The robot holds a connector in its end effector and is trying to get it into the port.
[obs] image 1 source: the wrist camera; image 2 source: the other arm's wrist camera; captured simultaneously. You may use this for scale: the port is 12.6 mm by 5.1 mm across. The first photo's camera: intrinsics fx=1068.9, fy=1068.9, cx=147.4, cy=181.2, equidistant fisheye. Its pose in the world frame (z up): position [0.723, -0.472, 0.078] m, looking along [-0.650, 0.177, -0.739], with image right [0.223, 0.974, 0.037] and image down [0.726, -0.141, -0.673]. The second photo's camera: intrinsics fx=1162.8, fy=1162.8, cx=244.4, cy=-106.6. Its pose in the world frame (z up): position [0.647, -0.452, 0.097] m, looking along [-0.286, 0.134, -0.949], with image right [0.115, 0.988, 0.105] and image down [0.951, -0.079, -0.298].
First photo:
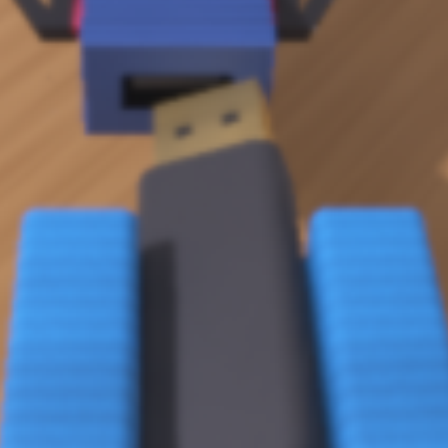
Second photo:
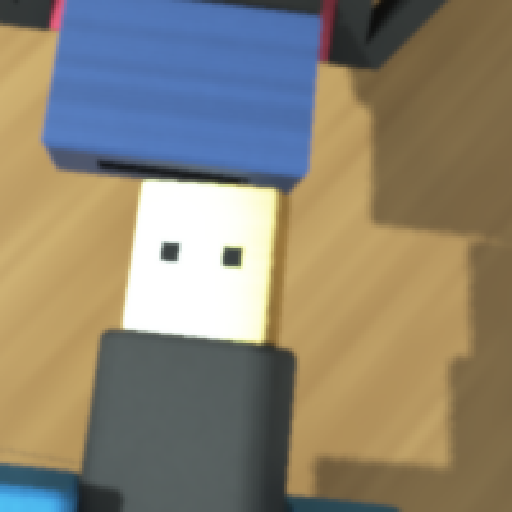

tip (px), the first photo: (211, 105)
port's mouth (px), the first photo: (176, 92)
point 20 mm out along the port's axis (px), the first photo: (181, 224)
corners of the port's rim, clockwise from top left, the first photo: (119, 74), (235, 74), (232, 110), (120, 110)
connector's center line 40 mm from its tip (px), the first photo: (230, 409)
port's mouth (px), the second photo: (173, 173)
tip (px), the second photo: (217, 187)
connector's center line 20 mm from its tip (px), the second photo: (188, 448)
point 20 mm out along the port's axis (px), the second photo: (140, 437)
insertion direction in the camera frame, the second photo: [0.10, -0.92, 0.37]
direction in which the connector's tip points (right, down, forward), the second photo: [0.10, -0.92, 0.37]
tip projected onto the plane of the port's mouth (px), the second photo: (217, 181)
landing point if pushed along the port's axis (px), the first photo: (210, 102)

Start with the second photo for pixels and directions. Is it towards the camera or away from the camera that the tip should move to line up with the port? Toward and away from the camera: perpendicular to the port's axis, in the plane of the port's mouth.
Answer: towards

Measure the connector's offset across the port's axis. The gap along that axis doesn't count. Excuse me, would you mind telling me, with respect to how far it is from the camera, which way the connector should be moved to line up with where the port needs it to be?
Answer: Nearer the camera

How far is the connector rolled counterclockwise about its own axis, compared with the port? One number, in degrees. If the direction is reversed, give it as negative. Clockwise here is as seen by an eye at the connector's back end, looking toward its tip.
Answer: 20.4

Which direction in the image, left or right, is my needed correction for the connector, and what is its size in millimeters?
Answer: Left, 4 mm

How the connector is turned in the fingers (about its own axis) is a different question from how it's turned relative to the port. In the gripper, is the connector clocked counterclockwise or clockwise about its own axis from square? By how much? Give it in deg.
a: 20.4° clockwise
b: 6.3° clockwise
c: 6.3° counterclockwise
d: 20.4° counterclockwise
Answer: d

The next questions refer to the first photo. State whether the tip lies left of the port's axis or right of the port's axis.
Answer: right

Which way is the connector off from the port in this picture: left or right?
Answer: right
